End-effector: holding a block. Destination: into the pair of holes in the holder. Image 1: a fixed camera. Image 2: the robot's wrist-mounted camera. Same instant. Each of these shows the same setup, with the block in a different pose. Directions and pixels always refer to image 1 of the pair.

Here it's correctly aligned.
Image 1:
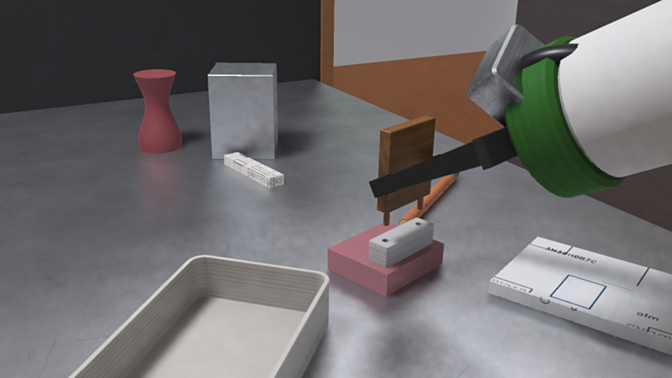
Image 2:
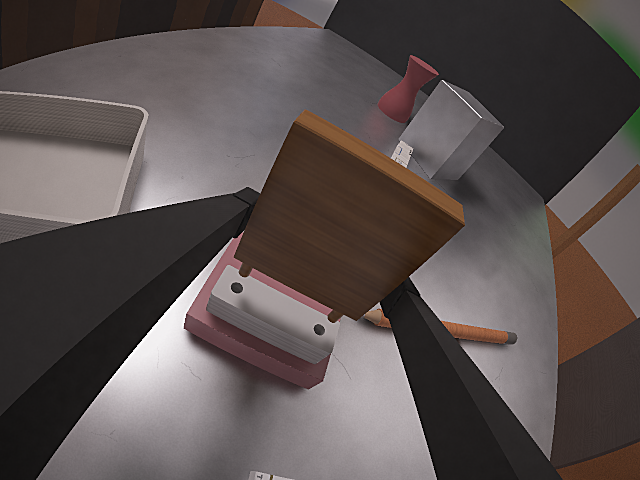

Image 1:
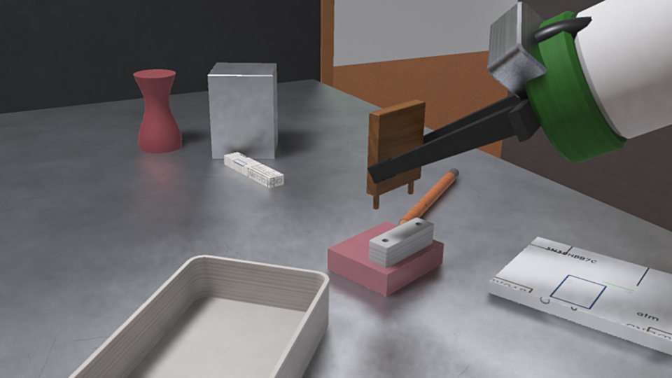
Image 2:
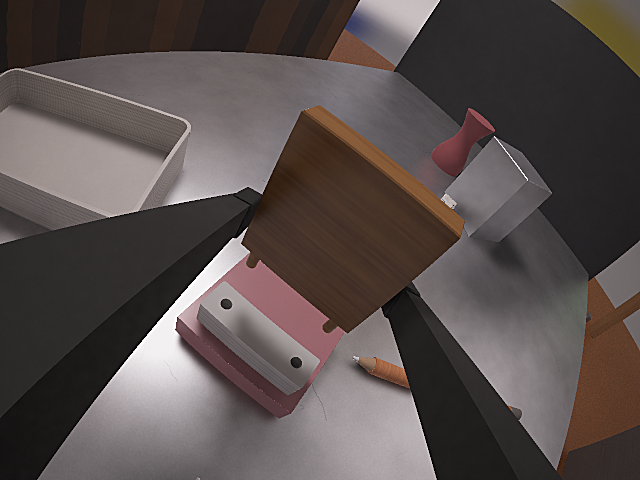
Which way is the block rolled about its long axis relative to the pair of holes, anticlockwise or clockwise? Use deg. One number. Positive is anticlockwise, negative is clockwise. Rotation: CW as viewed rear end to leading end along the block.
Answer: -1
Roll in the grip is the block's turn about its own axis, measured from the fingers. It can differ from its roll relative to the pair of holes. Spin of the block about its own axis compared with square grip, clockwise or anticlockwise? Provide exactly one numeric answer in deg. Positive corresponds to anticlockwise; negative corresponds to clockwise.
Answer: -16
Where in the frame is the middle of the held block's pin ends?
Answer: (393, 201)
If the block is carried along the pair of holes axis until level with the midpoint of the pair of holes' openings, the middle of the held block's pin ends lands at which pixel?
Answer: (392, 228)

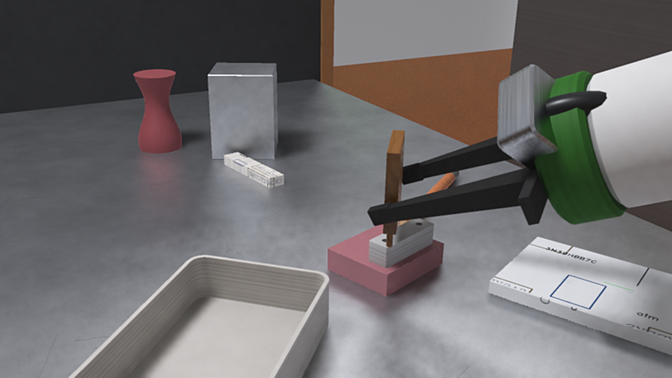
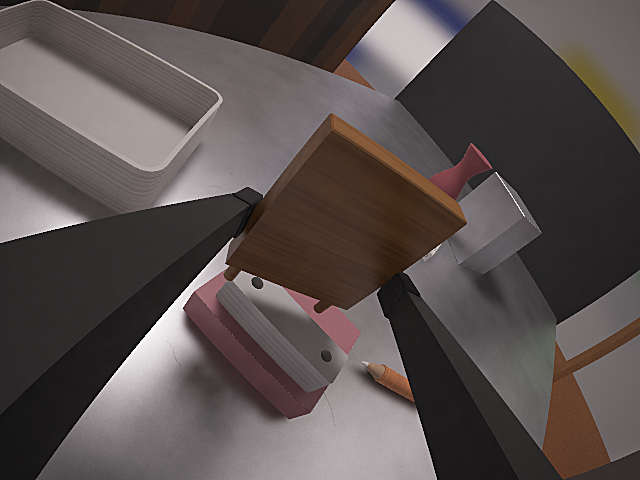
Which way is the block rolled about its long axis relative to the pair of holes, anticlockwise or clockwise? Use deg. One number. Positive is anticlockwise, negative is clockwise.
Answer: 34
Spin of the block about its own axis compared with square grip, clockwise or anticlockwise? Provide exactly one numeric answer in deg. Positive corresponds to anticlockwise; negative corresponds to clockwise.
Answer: 16
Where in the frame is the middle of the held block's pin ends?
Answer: (391, 234)
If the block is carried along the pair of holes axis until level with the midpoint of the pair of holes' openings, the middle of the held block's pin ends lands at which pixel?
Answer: (391, 236)

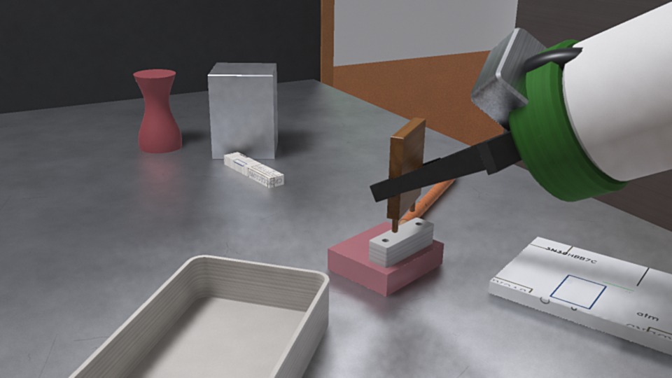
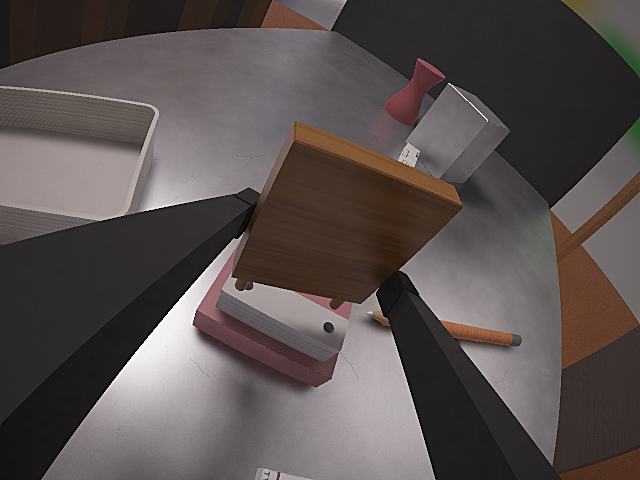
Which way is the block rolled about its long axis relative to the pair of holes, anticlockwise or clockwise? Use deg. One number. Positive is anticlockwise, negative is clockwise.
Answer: 20
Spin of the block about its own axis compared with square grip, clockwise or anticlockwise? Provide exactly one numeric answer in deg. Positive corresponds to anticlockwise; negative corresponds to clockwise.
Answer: 18
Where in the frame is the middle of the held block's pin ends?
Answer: (403, 221)
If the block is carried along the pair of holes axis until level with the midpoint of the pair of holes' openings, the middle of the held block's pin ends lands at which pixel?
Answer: (402, 234)

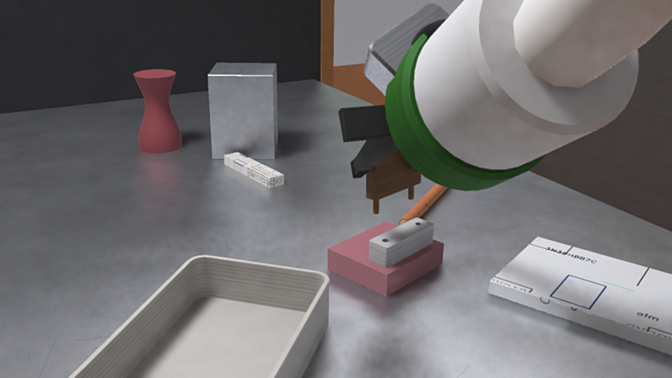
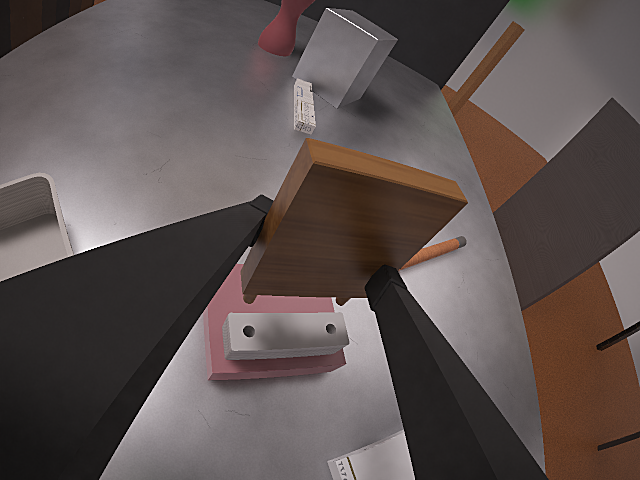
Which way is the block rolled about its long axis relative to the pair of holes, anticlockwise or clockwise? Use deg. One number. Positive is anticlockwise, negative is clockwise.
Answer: -1
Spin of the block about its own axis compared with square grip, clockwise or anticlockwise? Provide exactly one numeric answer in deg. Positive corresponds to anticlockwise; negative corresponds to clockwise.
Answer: 29
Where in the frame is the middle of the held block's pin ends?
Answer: (393, 206)
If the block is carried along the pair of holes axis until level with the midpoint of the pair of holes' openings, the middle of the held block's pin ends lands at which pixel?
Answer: (392, 231)
